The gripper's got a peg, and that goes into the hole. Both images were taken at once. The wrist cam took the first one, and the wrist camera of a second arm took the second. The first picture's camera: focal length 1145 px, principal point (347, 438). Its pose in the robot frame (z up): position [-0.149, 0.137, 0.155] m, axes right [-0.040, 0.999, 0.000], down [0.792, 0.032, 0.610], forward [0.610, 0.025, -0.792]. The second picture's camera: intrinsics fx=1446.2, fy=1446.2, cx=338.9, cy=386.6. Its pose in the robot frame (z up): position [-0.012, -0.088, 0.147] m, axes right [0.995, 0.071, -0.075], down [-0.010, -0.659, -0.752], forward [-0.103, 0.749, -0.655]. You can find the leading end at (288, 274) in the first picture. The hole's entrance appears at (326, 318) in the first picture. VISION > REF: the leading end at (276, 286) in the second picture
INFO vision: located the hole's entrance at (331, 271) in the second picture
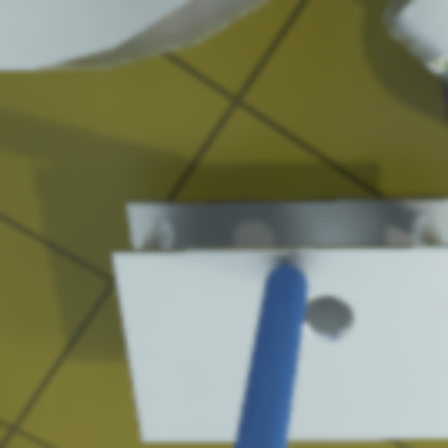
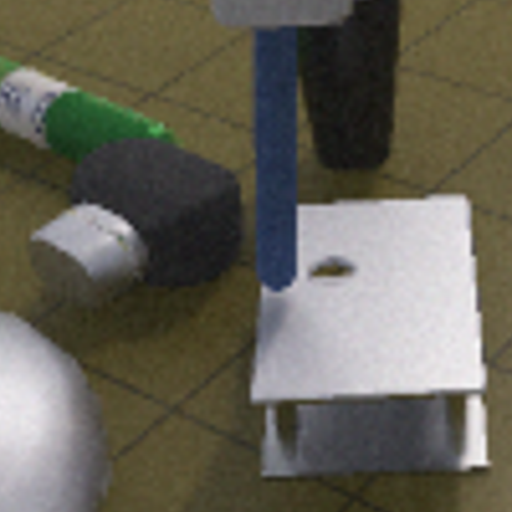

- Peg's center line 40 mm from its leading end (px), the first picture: (262, 432)
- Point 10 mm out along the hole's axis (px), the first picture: (326, 349)
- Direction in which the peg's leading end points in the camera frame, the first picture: [0.06, -0.69, 0.72]
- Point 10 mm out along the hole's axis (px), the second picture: (327, 229)
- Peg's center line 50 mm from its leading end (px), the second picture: (275, 57)
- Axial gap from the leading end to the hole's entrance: 2 mm
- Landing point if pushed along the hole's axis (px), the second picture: (277, 294)
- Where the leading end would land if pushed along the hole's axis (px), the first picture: (288, 268)
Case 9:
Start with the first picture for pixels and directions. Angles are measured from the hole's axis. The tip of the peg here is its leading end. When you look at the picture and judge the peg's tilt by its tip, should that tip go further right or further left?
The tip should go further left.
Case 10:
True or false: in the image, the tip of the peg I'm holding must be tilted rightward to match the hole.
False
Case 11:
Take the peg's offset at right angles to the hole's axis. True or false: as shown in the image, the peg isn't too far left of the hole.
False
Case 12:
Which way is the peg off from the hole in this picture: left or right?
left
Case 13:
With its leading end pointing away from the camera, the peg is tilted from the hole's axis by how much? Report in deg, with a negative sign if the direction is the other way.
-6
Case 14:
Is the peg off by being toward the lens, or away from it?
Toward the lens, 10 mm.
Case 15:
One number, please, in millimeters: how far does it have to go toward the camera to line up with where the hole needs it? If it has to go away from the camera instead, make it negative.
-10 mm
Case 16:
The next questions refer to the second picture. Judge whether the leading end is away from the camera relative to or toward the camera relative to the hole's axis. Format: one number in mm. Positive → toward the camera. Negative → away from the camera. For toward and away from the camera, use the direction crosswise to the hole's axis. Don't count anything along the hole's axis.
+5
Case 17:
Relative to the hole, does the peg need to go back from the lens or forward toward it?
Back from the lens, 5 mm.
